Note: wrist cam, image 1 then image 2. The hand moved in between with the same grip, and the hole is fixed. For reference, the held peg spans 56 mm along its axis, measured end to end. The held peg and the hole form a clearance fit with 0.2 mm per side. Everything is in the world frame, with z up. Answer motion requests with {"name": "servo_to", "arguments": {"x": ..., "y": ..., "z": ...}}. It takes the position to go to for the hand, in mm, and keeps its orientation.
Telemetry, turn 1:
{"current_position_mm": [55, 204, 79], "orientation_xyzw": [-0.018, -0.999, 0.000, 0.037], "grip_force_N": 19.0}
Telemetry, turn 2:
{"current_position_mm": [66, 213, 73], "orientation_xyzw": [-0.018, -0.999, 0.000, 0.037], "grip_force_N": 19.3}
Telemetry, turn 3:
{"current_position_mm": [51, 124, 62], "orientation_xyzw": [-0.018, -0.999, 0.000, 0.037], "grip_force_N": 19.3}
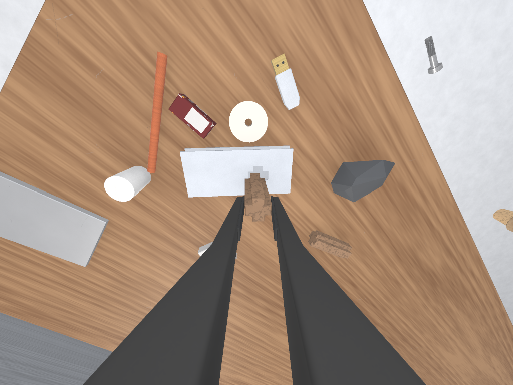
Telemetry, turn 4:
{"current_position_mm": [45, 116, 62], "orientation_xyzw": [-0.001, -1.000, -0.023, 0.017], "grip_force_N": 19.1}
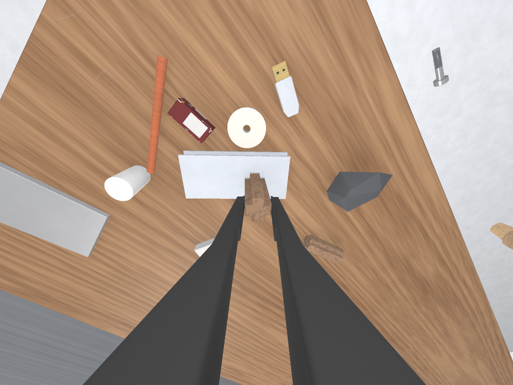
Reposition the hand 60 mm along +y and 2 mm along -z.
{"name": "servo_to", "arguments": {"x": 45, "y": 176, "z": 60}}

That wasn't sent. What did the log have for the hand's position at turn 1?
[55, 204, 79]
